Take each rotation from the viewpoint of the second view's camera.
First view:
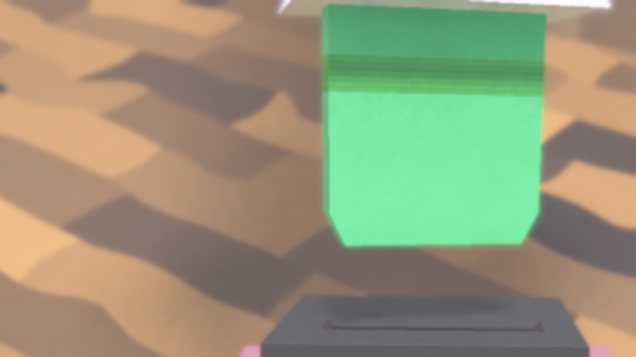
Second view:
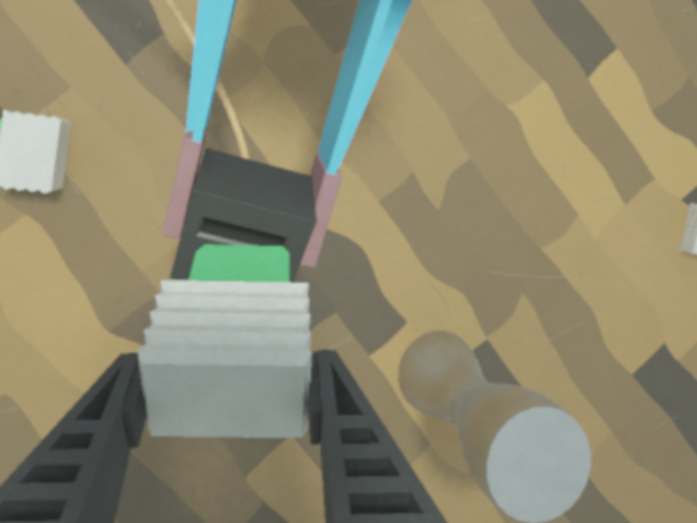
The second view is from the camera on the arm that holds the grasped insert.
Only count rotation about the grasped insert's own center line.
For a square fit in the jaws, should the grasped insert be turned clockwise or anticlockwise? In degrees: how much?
anticlockwise, 2 degrees
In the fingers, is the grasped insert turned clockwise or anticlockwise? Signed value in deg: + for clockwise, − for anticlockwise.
2
